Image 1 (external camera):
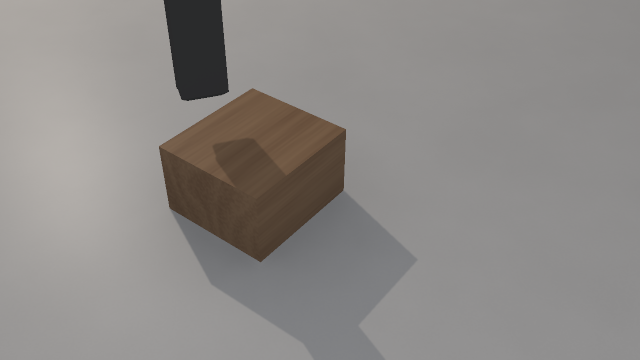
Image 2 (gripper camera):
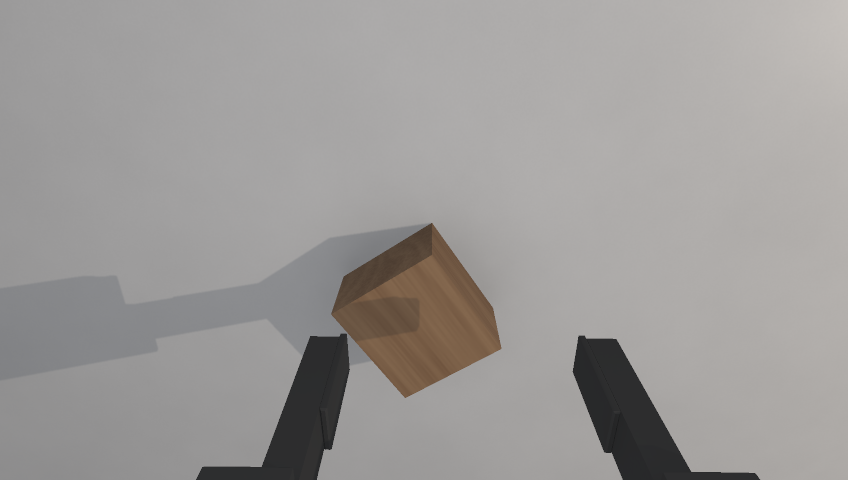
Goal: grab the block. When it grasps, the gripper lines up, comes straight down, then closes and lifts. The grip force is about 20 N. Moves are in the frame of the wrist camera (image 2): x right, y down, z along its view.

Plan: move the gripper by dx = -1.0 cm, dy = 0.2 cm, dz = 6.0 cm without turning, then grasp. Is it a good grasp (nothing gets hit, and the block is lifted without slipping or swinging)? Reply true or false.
true
